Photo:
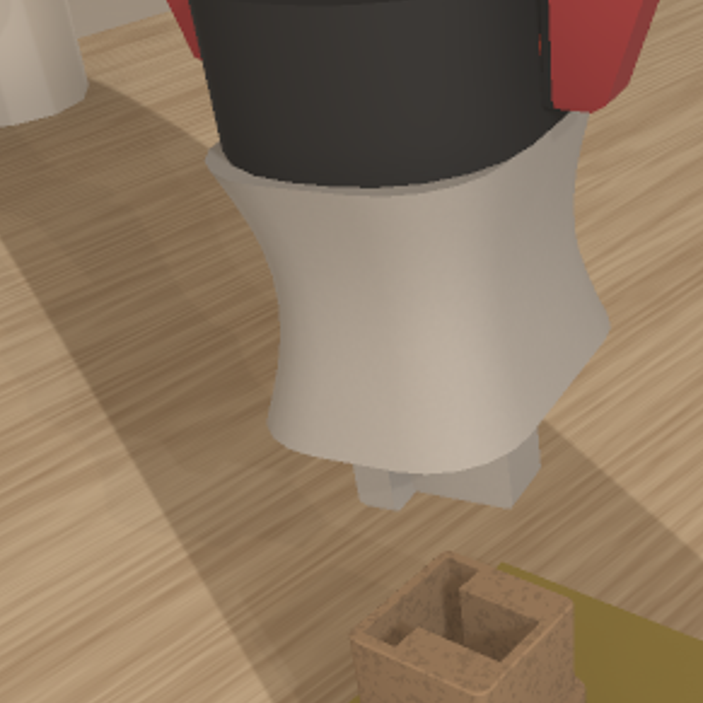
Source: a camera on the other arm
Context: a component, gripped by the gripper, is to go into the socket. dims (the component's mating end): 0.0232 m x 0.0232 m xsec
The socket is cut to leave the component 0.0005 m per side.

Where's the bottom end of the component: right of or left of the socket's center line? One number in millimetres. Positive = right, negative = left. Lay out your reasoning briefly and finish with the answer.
Lower end at (460, 479), socket at (462, 617)
Gap along the axis ≈ 27.0 mm
Pushed straight in, it lands at (471, 609)
Its miss has a component of 9.5 px right
Scale that way ≈ 5.83 px/mm
Offset = 9.5 / 5.83 = 1.6 mm
Answer: 1.6
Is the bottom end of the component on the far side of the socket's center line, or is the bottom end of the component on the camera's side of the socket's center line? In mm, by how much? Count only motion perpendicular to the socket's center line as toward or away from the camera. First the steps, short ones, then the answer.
Lower end at (460, 479), socket at (462, 617)
Gap along the axis ≈ 27.0 mm
Pushed straight in, it lands at (471, 609)
Its miss has a component of 7.2 px away from the camera
Scale that way ≈ 3.76 px/mm
Offset = 7.2 / 3.76 = 1.9 mm
Answer: 1.9 mm to the far side
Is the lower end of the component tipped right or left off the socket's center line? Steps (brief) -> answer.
Lower end at (460, 479)
50 mm back along its center line: (420, 165)
If it were straight, that would be at (434, 167)
The difference has a component of 14.4 px left
At about 7.51 px/mm, that's 14.4 / 7.51 = 1.9 mm
Its top leans asin(1.9 / 50) = 2° that way, so its lower end points right
Answer: right
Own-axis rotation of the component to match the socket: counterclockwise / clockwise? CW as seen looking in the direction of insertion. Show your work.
Across its lower end, its midline runs from (399, 467) to (523, 491)
Matched to the socket, that would run from (405, 461) to (517, 497)
So it's rolled about 10° counterclockwise
Answer: clockwise
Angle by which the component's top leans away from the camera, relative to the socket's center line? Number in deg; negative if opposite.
1
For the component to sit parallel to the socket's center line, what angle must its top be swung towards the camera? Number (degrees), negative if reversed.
1
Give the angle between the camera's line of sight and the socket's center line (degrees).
50
